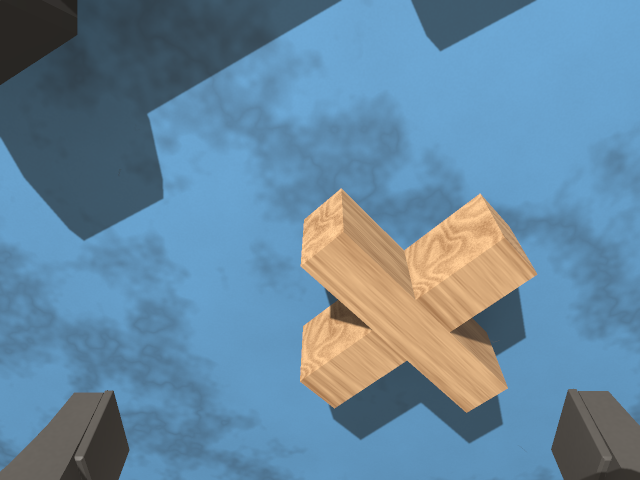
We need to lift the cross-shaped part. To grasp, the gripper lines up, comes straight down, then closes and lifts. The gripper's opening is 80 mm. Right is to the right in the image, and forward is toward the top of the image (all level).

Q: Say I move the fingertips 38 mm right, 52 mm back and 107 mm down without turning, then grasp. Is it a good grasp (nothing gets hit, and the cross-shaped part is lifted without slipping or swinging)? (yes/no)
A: yes
